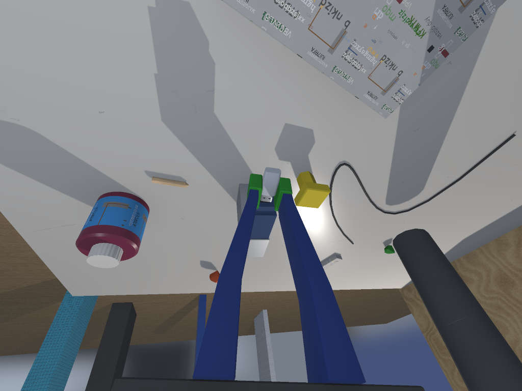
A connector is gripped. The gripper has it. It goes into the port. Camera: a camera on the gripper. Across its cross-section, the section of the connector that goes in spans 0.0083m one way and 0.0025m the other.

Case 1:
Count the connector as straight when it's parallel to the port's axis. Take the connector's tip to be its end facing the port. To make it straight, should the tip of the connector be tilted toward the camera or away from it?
The tip should be tilted 4° away from the camera.

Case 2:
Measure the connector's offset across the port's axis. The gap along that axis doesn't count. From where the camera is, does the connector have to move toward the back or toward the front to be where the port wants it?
back

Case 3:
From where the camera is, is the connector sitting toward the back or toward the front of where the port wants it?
front

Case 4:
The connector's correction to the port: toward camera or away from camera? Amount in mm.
Away from camera, 9 mm.
